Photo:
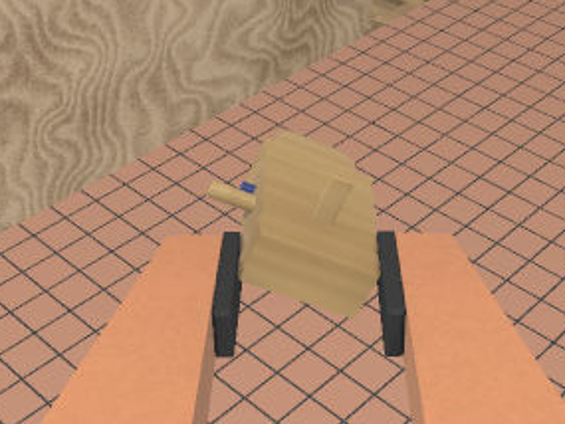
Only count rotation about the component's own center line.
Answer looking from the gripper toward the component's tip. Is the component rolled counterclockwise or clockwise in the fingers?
clockwise
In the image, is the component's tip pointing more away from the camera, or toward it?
away
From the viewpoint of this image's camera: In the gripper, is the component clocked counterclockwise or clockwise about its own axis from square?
clockwise
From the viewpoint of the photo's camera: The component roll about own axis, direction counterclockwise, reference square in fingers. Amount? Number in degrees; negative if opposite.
-24
